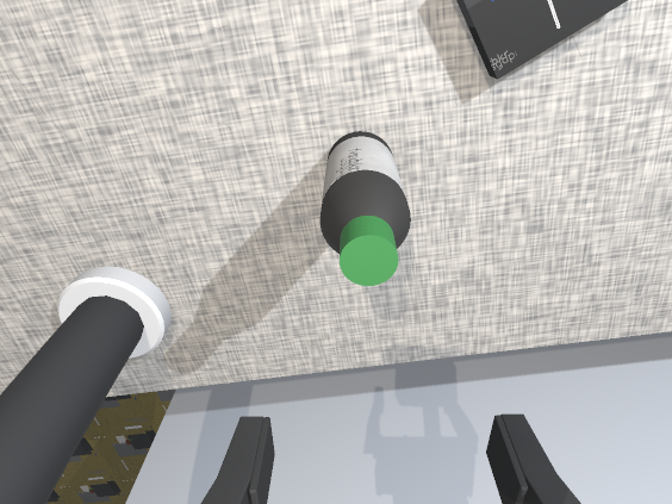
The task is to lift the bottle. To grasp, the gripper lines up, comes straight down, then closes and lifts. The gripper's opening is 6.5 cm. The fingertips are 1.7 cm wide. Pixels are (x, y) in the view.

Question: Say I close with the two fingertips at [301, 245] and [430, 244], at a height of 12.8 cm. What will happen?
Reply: It's held firmly, and lifts cleanly.
